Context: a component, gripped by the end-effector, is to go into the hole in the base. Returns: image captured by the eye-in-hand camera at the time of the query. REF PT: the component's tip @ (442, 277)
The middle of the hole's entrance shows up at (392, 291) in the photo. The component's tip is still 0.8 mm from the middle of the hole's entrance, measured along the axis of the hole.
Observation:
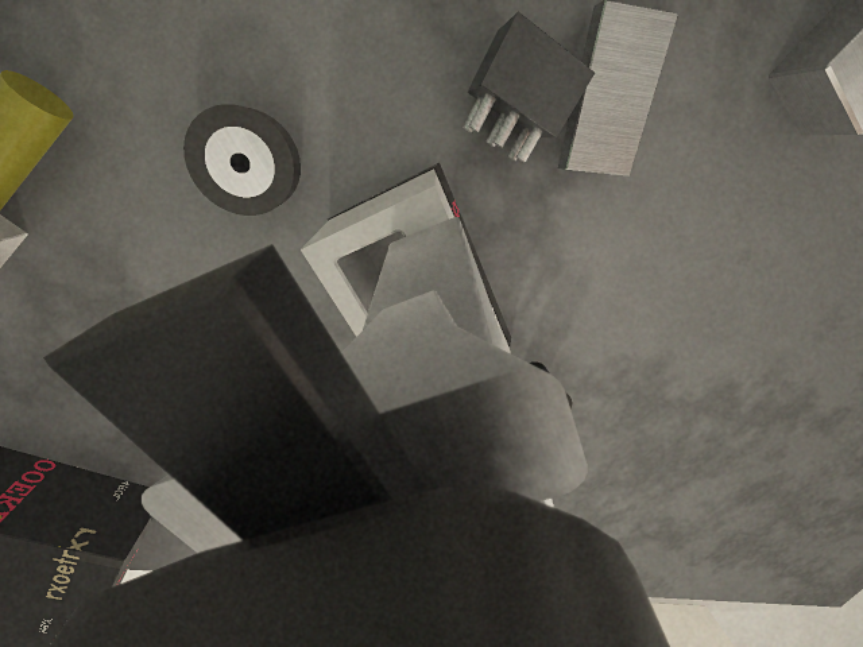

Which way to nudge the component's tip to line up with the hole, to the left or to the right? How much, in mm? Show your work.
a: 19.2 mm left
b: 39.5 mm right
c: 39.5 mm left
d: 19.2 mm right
Leading end at (442, 277), hole at (392, 291)
Gap along the axis ≈ 0.8 mm
Pushed straight in, it lands at (442, 276)
Its miss has a component of 49.2 px to the right
Scale that way ≈ 2.56 px/mm
Offset = 49.2 / 2.56 = 19.2 mm
=> a
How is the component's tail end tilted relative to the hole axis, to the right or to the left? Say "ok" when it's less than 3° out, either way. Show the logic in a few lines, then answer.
Leading end at (442, 277)
20 mm back along its center line: (444, 299)
If it were straight, that would be at (444, 299)
The difference has a component of 0.0 px to the right
At about 2.95 px/mm, that's 0.0 / 2.95 = 0.0 mm
Its tail end leans asin(0.0 / 20) = 0° that way
=> ok
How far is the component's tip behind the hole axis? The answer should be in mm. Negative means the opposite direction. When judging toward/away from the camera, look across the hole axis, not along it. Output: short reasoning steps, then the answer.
Leading end at (442, 277), hole at (392, 291)
Gap along the axis ≈ 0.8 mm
Pushed straight in, it lands at (442, 276)
Its miss has a component of 19.7 px toward the viewer
Scale that way ≈ 2.36 px/mm
Offset = 19.7 / 2.36 = 8.3 mm
=> -8.3
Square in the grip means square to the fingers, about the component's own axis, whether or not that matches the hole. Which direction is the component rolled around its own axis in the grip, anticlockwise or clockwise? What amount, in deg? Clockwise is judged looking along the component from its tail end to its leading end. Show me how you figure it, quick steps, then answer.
Across its leading end, its midline runs from (413, 288) to (473, 265)
Square in the fingers, that would run from (413, 288) to (473, 265)
So it's rolled about 0°
=> 0°
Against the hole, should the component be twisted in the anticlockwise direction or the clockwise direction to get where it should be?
anticlockwise
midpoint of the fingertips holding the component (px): (447, 380)
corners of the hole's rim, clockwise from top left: (334, 260), (400, 230), (444, 319), (385, 343)
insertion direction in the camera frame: [0.00, -0.49, 0.87]
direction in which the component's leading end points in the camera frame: [0.00, -0.49, 0.87]
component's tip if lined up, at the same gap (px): (391, 292)
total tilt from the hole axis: 0°
